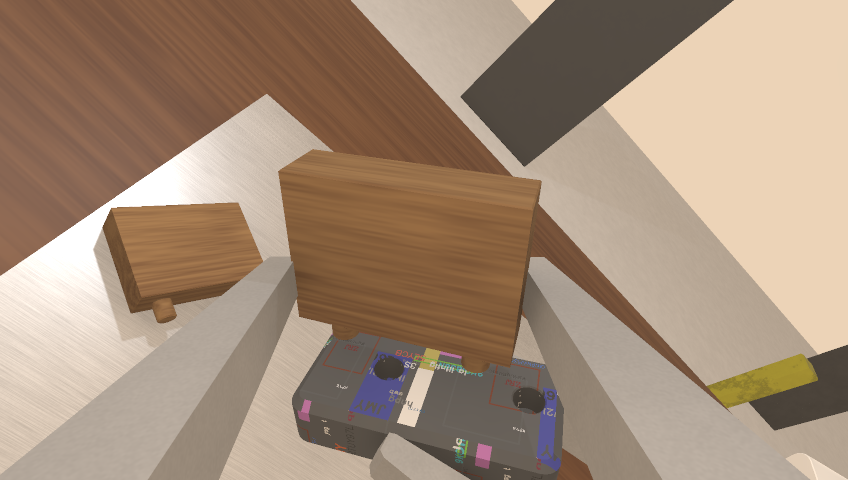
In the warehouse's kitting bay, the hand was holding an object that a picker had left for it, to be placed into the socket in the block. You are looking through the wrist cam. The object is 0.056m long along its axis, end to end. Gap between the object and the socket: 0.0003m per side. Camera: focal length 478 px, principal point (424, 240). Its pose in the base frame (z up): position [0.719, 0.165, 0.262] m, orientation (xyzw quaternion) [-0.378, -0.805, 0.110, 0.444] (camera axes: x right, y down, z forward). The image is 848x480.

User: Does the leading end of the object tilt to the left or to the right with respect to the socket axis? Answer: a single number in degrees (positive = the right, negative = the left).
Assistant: -1
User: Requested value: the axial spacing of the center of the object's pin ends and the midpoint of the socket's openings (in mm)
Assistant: 3.9
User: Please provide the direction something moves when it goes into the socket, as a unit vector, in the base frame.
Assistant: [0.00, 0.66, -0.75]
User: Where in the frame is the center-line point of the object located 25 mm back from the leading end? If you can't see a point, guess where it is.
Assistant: (408, 279)
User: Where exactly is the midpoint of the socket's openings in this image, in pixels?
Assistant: (456, 382)
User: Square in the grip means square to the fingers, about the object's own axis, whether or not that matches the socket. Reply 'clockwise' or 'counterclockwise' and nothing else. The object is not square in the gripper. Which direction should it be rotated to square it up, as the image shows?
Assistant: counterclockwise
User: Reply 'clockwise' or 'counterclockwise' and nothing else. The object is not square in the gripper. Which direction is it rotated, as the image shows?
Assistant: clockwise
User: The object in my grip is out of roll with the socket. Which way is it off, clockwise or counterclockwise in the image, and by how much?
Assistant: Clockwise, by 2°.
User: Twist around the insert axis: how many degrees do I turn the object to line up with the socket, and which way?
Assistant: 2°, counterclockwise
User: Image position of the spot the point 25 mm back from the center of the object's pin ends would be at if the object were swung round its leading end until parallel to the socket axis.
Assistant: (407, 281)
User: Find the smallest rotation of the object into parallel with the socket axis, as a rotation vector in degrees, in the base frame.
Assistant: [0, 2, 2]
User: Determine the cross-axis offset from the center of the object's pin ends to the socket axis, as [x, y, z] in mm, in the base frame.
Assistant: [5.0, 12.5, 11.0]
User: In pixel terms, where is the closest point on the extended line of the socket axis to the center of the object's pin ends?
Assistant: (457, 373)
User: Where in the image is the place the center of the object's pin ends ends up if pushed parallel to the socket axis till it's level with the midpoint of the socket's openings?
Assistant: (408, 356)
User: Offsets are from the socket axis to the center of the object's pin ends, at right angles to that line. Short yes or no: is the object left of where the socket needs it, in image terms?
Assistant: Yes
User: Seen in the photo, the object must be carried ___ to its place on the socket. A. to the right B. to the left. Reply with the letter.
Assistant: A
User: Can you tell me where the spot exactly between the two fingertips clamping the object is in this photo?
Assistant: (408, 271)
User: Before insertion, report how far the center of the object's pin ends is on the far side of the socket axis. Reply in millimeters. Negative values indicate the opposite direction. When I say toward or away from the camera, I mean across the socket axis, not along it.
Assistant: 9.6
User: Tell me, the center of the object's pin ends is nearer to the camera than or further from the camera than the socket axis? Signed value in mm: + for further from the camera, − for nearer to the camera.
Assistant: 9.6
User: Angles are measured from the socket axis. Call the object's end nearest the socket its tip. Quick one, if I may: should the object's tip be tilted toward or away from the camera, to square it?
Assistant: Away
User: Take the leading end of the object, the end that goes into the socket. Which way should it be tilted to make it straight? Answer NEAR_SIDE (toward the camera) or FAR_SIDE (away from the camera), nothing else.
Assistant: FAR_SIDE
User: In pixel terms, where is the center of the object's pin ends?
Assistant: (408, 347)
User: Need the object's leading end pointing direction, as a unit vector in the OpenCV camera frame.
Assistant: [-0.02, 0.87, 0.50]
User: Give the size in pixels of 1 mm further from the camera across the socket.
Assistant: 2.7
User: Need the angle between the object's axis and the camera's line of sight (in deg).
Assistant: 47
